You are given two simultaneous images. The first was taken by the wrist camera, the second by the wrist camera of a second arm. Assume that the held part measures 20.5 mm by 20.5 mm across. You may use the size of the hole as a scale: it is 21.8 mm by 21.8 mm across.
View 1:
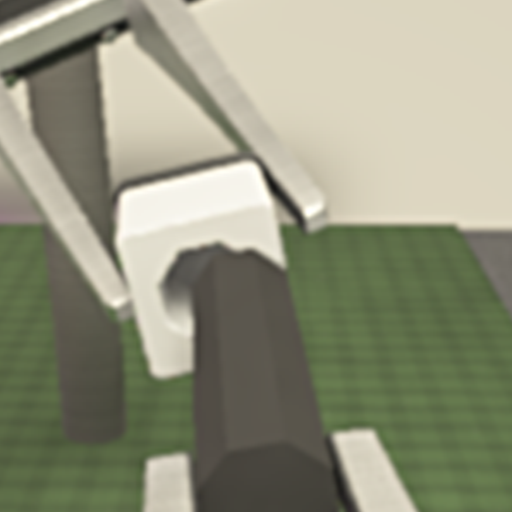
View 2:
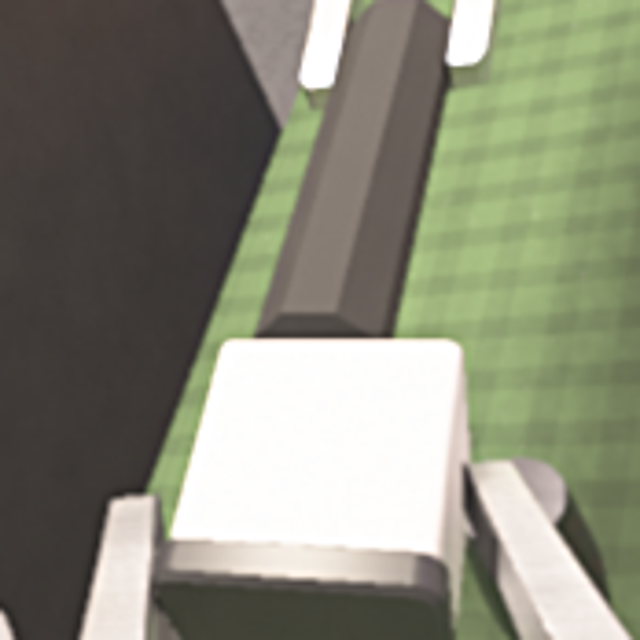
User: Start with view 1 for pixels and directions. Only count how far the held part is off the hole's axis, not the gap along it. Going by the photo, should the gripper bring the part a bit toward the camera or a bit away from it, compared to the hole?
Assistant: A bit away from the camera, 1.9 mm.

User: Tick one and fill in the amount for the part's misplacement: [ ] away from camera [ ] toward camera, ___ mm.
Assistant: Toward camera, 1.9 mm

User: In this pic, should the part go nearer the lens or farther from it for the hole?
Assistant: Farther

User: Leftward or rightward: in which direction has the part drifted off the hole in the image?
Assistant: Rightward

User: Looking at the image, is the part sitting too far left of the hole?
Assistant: No

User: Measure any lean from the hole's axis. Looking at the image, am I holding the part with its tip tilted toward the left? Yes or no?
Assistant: No
